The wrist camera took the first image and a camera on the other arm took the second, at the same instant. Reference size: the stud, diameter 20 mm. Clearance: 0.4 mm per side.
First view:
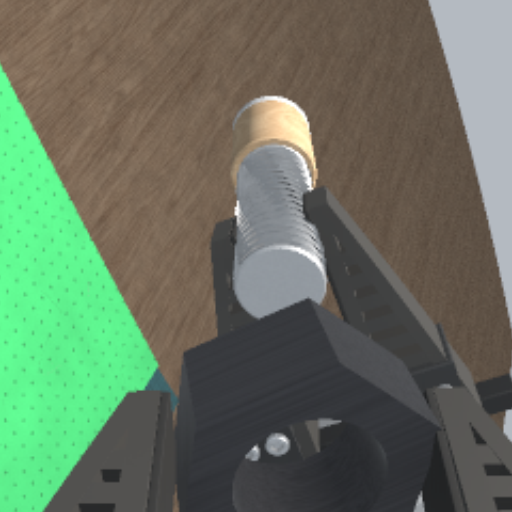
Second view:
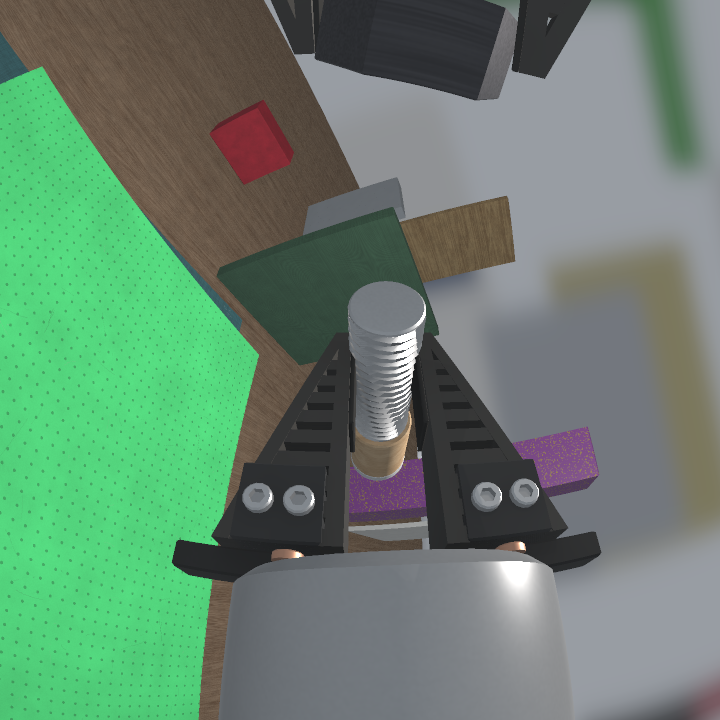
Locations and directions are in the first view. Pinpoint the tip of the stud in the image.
(280, 287)

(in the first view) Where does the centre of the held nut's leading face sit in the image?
(286, 408)

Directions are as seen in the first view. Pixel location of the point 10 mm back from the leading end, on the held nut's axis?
(300, 450)

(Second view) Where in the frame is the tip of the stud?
(387, 304)

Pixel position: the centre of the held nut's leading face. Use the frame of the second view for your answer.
(410, 75)

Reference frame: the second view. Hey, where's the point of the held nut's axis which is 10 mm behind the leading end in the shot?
(421, 28)

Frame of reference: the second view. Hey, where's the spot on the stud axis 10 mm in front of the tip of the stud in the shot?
(389, 272)

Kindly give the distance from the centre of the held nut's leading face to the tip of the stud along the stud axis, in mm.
51.9 mm

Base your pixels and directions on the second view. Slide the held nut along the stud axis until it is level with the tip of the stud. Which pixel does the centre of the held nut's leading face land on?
(397, 276)

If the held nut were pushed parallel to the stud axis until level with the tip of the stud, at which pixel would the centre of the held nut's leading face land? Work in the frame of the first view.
(276, 238)

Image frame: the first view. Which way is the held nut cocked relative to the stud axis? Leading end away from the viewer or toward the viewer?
away

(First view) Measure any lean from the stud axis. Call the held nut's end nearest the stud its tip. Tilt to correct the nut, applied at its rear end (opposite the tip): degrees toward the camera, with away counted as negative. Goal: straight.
-4°

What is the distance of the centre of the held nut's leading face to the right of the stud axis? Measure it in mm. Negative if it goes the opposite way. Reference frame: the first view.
-0.3

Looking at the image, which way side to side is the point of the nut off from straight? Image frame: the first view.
Left

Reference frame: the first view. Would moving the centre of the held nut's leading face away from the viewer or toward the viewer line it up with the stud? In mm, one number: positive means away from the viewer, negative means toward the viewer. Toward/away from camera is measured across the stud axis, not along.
11.4

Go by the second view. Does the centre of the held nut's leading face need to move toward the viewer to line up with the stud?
yes
